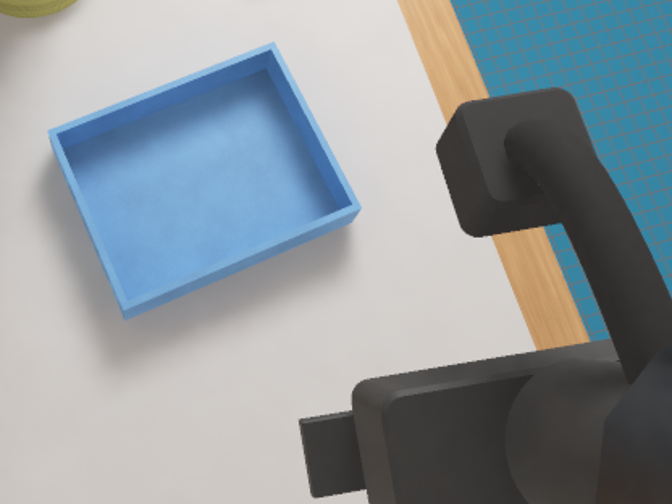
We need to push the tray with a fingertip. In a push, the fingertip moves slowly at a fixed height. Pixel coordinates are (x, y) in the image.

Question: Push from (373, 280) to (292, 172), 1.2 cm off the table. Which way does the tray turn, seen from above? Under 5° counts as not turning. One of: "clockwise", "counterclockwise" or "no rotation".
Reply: counterclockwise
